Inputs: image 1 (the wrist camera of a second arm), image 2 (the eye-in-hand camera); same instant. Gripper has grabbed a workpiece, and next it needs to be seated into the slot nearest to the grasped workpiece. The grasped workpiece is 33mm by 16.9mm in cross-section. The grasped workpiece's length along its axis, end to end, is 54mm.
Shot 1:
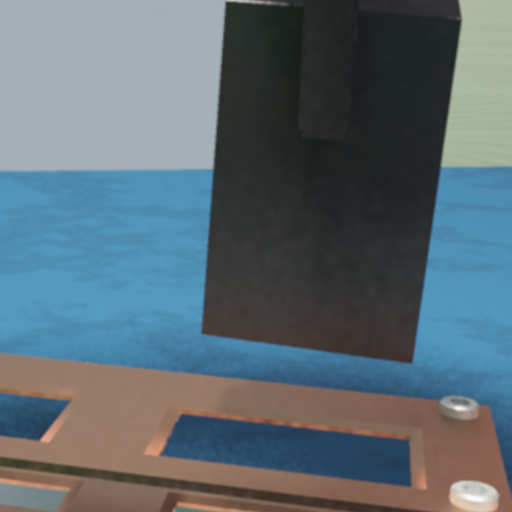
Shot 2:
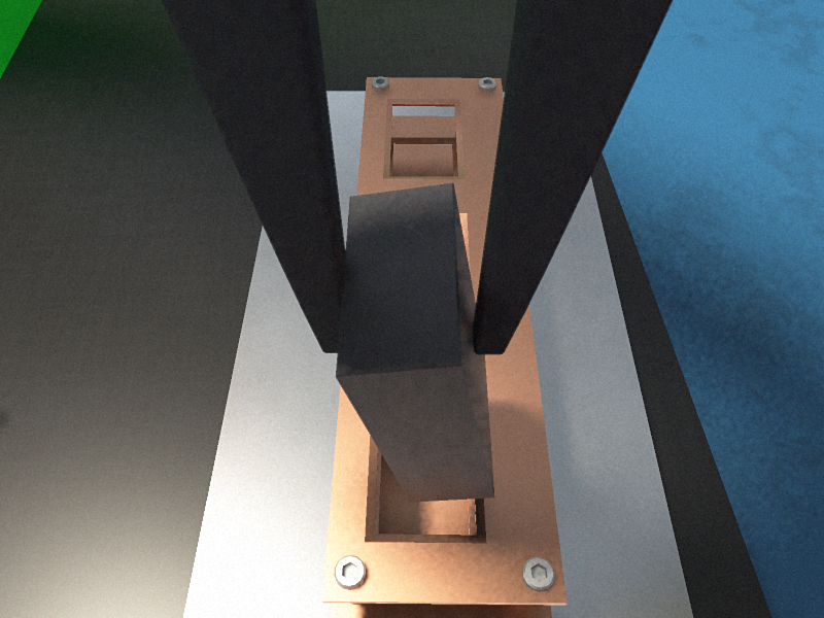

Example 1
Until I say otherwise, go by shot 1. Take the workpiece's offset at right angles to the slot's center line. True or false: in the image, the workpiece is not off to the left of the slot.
True
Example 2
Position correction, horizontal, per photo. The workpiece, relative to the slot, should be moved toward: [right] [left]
Left
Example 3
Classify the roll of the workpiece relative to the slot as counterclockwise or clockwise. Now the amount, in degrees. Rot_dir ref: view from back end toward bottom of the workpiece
0°
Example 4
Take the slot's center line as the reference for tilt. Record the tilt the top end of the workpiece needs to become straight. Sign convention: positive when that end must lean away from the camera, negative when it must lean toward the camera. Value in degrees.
11°
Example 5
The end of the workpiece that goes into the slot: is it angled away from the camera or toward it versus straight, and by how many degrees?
Away from the camera, 11°
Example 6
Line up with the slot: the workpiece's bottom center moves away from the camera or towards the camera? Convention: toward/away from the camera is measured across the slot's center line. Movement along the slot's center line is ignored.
towards
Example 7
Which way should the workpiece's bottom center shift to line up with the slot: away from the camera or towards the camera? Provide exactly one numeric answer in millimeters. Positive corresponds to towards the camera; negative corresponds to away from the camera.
4.8
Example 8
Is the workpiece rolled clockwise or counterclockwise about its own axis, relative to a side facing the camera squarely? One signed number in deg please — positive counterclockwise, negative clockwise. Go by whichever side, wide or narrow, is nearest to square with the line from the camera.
-2
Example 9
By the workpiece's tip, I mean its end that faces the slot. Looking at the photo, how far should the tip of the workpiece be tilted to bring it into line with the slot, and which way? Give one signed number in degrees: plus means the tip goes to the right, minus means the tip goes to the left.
2°
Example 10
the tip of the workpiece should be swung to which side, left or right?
right
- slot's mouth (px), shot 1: (288, 440)
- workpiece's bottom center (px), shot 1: (309, 326)
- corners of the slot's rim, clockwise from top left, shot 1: (182, 404), (409, 431), (412, 482), (158, 451)
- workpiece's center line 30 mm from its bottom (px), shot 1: (327, 152)
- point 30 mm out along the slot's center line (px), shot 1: (300, 260)
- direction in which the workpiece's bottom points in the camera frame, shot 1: [-0.03, 0.93, 0.36]
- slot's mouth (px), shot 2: (425, 451)
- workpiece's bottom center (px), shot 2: (449, 423)
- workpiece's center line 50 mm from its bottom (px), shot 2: (404, 287)
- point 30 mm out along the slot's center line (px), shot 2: (428, 388)
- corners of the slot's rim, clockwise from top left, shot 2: (380, 380), (469, 380), (476, 533), (374, 532)
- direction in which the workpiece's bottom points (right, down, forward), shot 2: [0.18, 0.55, 0.81]
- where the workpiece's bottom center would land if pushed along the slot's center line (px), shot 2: (446, 458)
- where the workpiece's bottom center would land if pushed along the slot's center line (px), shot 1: (301, 431)
